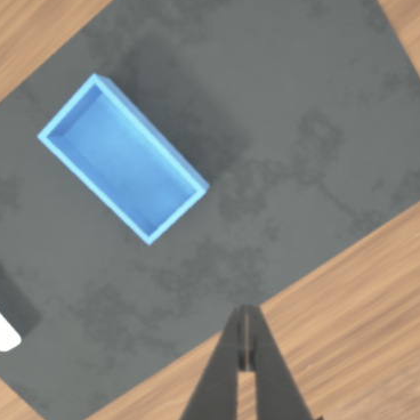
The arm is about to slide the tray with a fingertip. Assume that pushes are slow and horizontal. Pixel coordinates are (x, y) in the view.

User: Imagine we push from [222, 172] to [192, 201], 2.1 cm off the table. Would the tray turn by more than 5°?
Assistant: Yes.
